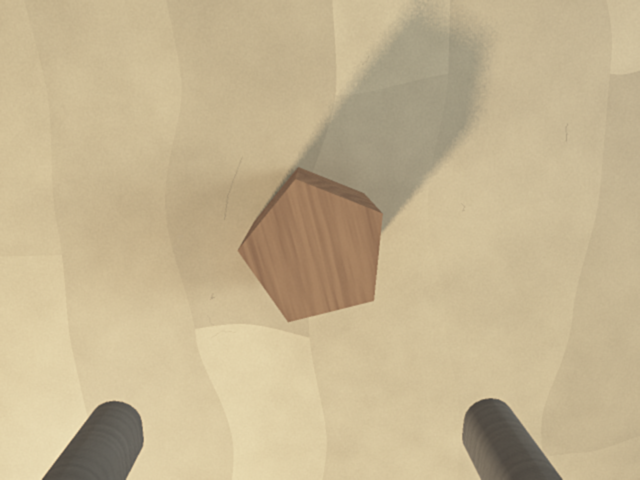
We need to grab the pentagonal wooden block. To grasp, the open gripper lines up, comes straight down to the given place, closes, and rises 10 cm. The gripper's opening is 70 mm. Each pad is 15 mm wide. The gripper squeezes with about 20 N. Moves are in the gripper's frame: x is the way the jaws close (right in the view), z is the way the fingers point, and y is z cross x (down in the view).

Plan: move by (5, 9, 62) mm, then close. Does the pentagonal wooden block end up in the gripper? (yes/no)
no

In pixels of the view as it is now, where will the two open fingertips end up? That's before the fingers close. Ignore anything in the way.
(223, 335) and (415, 335)

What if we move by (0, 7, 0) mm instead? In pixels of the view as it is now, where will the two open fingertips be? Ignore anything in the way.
(148, 453) and (457, 449)

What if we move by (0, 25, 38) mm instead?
(194, 416) and (413, 414)

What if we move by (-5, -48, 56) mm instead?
(179, 179) and (400, 181)

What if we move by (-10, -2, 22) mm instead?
(134, 365) and (396, 364)

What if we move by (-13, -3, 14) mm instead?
(110, 379) and (392, 378)

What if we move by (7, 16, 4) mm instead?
(185, 474) and (475, 470)

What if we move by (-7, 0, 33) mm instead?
(160, 353) and (399, 352)
